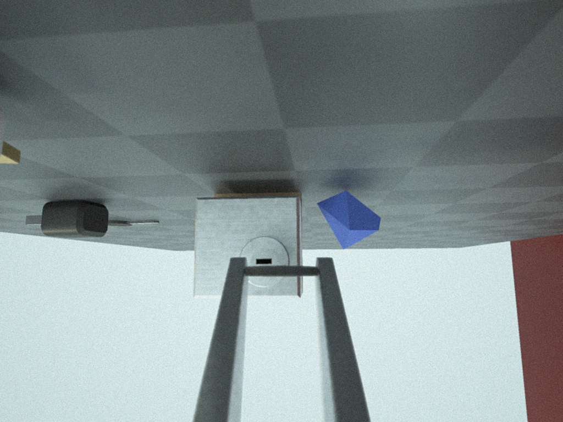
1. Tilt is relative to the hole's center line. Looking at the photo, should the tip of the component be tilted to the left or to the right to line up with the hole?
To the right.
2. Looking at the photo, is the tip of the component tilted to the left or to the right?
To the left.
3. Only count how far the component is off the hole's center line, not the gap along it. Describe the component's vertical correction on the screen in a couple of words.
Move it up
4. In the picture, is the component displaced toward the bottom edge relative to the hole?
Yes
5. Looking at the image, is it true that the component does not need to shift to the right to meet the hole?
Yes
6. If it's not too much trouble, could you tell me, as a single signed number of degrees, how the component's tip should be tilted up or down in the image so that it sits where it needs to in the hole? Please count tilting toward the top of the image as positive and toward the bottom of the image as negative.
+2°
